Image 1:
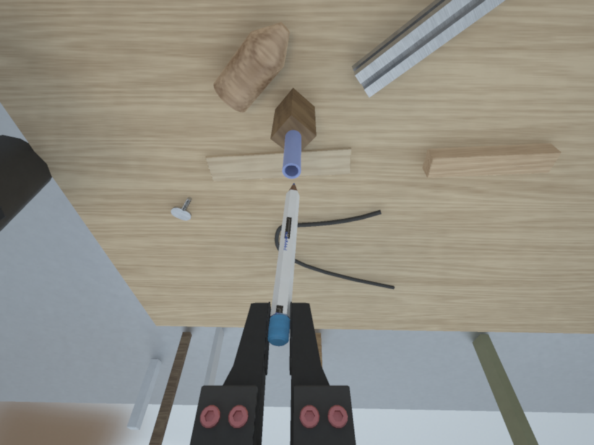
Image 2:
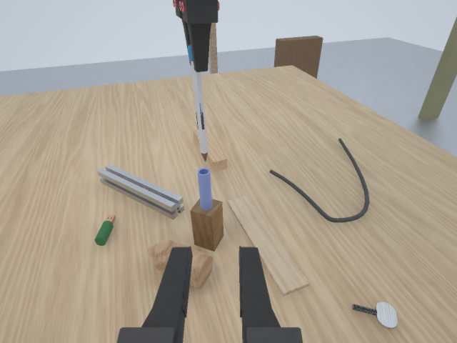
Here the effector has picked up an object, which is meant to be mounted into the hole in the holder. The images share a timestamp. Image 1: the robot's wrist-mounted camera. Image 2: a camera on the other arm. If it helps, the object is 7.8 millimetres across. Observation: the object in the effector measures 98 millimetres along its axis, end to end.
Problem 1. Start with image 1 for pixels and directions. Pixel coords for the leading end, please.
[294, 183]

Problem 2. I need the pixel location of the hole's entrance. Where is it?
[291, 171]

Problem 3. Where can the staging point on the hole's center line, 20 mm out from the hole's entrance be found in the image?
[290, 191]

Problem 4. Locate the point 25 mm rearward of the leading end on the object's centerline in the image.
[291, 210]

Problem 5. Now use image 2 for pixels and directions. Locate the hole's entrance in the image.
[203, 171]

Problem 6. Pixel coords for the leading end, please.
[205, 161]

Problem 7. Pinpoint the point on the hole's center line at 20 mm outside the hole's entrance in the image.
[202, 152]

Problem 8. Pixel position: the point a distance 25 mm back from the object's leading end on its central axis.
[202, 137]

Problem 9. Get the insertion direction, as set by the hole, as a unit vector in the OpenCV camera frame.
[0.01, 0.82, 0.57]

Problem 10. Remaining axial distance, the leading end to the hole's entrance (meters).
0.0090 m

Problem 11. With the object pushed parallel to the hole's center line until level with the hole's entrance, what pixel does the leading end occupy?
[206, 169]

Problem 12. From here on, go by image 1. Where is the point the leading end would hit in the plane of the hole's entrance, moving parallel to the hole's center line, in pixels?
[294, 174]

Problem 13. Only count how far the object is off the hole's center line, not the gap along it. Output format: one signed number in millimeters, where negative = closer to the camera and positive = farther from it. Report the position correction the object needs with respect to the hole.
-2.5

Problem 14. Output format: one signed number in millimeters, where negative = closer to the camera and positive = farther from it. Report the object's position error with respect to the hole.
2.5

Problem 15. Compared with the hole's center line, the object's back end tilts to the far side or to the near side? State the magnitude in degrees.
Near side, 1.6 deg

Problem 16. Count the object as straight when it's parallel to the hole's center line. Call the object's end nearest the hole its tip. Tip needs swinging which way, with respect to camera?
Toward the camera.
